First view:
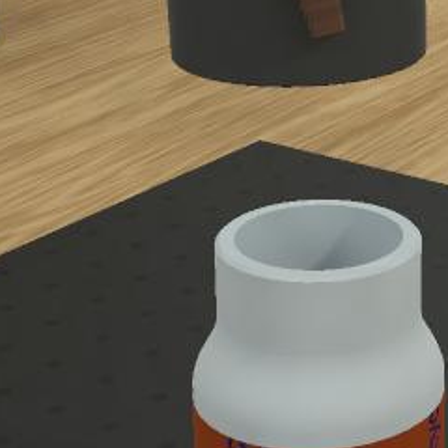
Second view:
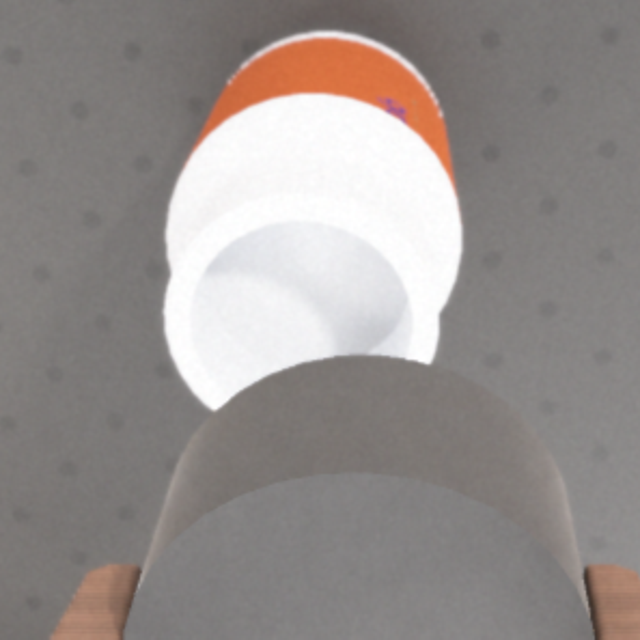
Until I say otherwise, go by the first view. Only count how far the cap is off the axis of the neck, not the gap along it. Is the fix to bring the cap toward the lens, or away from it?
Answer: Away from the lens, 10.5 mm.

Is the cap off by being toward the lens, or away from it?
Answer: Toward the lens, 10.5 mm.

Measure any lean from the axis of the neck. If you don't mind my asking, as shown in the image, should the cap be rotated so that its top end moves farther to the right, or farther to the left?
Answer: Its top end should move 2° farther to the right.

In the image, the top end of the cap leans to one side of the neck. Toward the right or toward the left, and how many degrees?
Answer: Toward the left, 2°

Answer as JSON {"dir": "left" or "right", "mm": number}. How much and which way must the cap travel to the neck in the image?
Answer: {"dir": "right", "mm": 2.9}

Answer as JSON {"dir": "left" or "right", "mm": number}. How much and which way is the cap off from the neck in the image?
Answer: {"dir": "left", "mm": 2.9}
